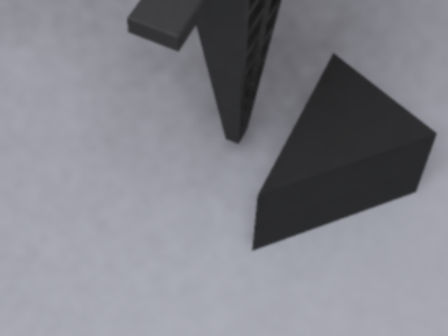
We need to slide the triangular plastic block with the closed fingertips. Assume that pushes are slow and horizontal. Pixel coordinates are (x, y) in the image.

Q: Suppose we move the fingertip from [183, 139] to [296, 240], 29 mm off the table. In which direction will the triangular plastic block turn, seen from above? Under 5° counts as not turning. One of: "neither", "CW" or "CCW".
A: CCW
